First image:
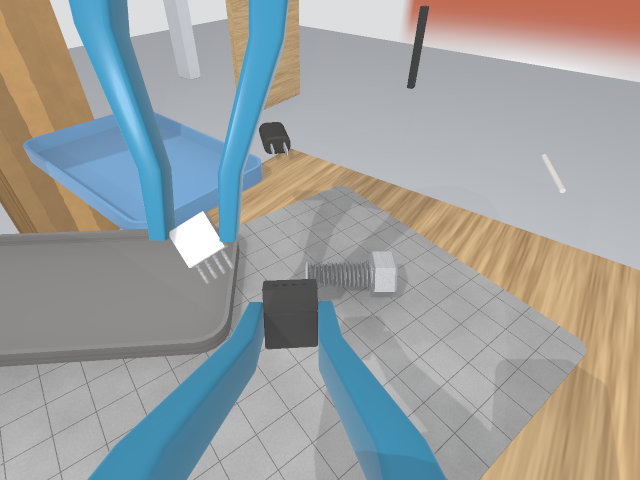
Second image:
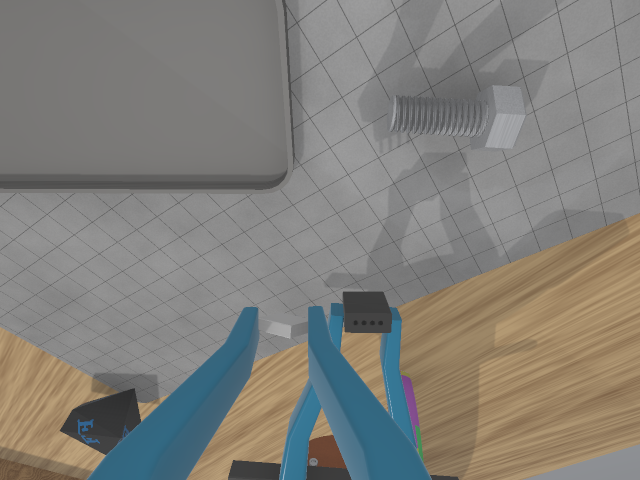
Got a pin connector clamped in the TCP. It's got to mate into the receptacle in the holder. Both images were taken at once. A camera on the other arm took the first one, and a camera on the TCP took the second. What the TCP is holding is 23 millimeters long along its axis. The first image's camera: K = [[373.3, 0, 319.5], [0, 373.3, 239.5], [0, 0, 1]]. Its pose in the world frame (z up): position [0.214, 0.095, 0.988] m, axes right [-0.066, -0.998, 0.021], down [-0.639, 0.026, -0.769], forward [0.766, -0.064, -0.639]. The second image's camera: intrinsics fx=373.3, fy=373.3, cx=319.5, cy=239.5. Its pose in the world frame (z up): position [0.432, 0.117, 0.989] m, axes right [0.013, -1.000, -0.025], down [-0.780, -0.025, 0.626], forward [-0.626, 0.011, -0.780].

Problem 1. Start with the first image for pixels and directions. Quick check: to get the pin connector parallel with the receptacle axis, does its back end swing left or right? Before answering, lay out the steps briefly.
Tip at (220, 275)
20 mm back along its center line: (191, 228)
If it were straight, that would be at (215, 222)
The difference has a component of 27.2 px left
At about 2.92 px/mm, that's 27.2 / 2.92 = 9.3 mm
Its back end leans asin(9.3 / 20) = 28° that way, so its tip points right
Final answer: right
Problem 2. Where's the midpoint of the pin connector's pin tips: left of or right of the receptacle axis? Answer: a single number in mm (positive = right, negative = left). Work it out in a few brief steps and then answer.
Tip at (220, 275), receptacle at (289, 284)
Gap along the axis ≈ 3.2 mm
Pushed straight in, it lands at (221, 283)
Its miss has a component of 68.7 px left
Scale that way ≈ 2.79 px/mm
Offset = 68.7 / 2.79 = 24.6 mm
Final answer: -24.6
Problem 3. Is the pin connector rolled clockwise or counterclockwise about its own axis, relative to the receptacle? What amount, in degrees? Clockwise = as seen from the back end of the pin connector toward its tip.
clockwise, 1°
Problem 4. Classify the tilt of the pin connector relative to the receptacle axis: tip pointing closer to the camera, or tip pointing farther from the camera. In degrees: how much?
closer, 20°
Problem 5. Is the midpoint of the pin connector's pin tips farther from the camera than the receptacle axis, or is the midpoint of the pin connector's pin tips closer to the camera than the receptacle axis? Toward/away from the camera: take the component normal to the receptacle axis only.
farther
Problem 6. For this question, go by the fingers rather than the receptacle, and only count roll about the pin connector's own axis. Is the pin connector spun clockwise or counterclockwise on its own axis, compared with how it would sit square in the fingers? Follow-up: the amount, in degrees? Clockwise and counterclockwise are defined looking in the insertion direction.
clockwise, 7°
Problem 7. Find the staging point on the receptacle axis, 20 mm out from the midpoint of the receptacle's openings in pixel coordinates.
(288, 231)
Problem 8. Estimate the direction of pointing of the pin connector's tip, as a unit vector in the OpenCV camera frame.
[0.52, 0.85, 0.01]
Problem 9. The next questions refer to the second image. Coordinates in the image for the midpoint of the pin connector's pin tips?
(307, 319)
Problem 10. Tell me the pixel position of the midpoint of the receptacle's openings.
(368, 323)
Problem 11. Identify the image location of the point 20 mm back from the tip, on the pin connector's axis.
(278, 326)
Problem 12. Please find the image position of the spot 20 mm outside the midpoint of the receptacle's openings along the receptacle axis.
(374, 348)
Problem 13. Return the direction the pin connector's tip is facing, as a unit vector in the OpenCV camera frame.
[0.51, 0.05, 0.86]
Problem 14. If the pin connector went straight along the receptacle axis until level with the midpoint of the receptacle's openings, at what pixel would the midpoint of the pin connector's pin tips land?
(308, 315)
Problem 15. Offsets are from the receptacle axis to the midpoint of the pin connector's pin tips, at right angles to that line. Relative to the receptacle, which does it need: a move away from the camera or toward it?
away
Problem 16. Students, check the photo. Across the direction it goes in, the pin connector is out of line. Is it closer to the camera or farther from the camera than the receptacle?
Closer
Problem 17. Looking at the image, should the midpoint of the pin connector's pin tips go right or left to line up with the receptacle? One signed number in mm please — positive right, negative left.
24.8
